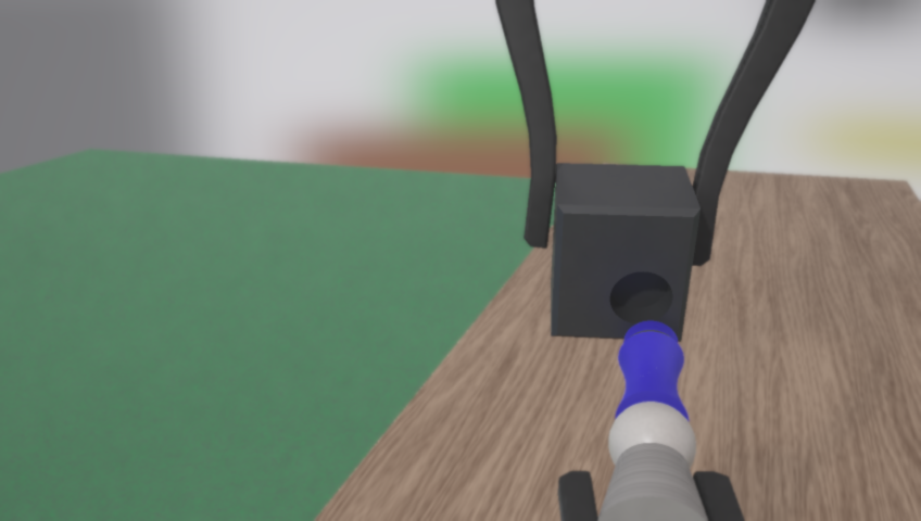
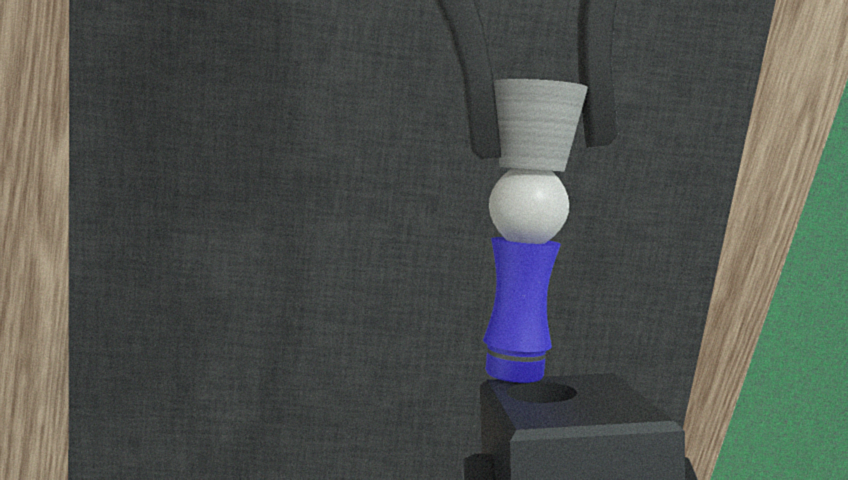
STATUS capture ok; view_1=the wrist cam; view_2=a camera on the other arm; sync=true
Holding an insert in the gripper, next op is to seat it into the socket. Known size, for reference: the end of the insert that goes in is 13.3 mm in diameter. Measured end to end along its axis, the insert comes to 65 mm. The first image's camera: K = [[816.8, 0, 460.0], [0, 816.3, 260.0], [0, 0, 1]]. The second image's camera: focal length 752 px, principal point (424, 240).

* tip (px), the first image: (650, 342)
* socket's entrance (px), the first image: (641, 298)
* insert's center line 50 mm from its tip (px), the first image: (652, 481)
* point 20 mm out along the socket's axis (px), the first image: (649, 346)
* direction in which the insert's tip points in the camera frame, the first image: [0.20, -0.46, 0.87]
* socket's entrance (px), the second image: (541, 392)
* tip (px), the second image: (514, 374)
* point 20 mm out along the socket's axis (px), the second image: (539, 299)
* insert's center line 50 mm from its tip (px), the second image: (533, 155)
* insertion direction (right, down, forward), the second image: [0.03, 1.00, 0.09]
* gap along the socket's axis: 1 mm
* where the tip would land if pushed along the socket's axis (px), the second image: (514, 377)
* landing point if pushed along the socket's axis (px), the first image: (650, 340)
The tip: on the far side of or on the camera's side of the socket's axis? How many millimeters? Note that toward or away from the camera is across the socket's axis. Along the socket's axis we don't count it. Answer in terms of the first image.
far side, 13 mm
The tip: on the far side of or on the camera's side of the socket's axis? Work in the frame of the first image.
far side
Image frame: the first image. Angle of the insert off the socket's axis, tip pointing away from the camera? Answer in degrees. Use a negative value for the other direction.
3
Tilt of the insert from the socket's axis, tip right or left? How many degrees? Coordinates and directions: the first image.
right, 5 deg
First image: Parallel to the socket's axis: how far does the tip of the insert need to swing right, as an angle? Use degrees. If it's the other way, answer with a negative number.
-5
